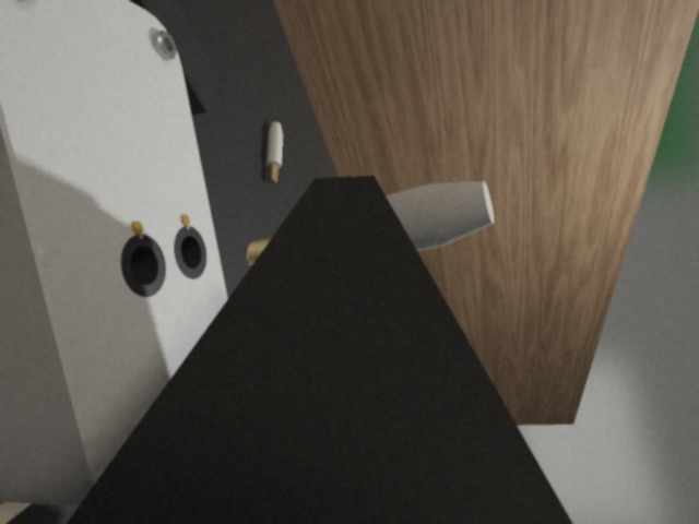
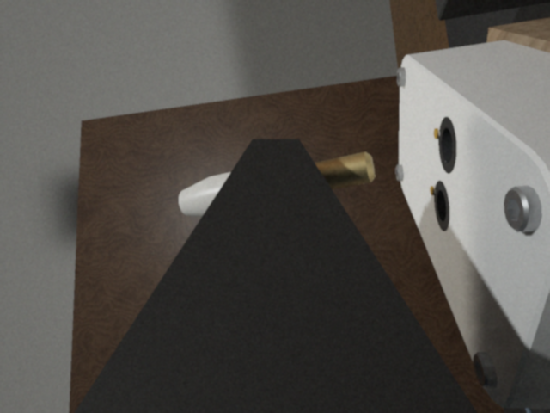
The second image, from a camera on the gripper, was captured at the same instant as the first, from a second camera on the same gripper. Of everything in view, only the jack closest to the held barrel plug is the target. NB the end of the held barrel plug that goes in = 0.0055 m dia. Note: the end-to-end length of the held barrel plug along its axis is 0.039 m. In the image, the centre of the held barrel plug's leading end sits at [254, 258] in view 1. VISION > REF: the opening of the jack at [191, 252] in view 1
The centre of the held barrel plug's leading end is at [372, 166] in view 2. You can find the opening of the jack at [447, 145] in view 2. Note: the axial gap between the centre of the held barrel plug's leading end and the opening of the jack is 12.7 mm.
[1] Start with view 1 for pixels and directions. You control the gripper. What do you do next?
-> Swing the held barrel plug's back end 5° down in the image and 10° farther from the camera, pivoting on its tip. Shift the held barrel plug 2.4 mm up in the image and 1.2 mm farther from the camera. Then push it straight in.
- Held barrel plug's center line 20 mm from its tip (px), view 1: [359, 233]
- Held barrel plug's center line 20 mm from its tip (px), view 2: [268, 186]
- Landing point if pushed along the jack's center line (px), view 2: [450, 158]
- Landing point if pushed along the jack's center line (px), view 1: [189, 266]
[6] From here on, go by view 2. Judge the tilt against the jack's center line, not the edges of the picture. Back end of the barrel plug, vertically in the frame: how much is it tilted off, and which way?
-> 6°, down
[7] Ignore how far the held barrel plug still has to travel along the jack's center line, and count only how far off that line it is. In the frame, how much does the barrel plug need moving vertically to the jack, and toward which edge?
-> 2.3 mm, toward the top edge
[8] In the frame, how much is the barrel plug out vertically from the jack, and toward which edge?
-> 2.3 mm, toward the bottom edge
